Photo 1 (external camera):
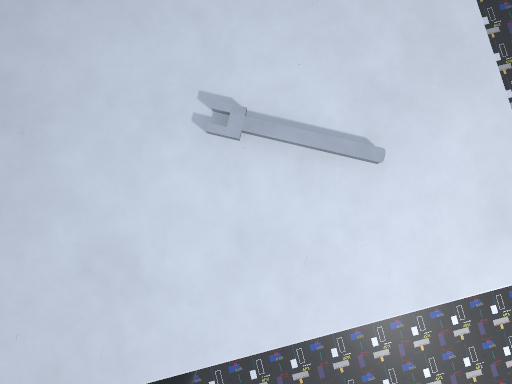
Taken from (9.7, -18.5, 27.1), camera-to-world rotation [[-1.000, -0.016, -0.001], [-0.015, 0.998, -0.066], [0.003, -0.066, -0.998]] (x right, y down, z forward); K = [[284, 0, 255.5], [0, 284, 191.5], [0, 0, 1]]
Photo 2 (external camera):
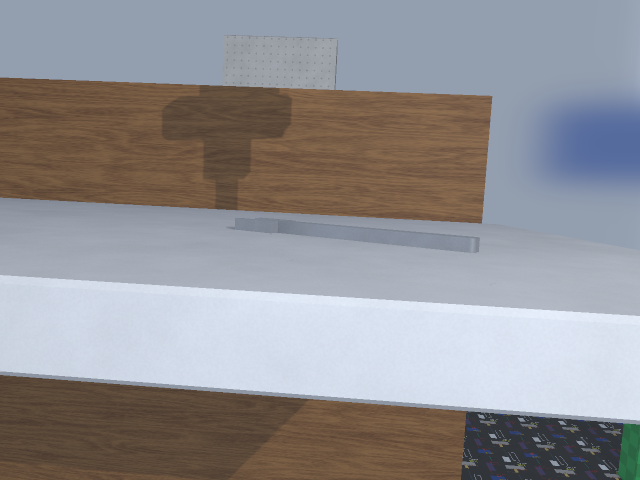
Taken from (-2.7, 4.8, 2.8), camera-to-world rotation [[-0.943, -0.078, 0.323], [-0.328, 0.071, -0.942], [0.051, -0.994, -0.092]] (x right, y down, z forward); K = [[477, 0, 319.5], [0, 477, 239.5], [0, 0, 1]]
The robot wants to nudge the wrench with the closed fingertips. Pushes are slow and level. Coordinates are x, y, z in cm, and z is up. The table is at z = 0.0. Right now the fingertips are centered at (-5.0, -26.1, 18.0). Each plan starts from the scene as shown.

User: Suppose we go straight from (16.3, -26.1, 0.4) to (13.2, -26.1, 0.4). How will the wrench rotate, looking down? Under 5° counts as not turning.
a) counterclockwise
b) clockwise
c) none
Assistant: c

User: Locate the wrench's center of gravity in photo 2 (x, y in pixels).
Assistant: (337, 231)

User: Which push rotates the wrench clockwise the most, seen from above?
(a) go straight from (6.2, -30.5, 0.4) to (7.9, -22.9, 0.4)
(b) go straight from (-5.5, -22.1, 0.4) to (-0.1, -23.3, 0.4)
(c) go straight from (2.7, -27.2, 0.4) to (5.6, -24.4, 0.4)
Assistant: (c)

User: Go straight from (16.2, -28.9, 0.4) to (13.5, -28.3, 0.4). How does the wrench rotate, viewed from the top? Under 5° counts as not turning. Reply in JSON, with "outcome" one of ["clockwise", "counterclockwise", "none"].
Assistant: {"outcome": "none"}
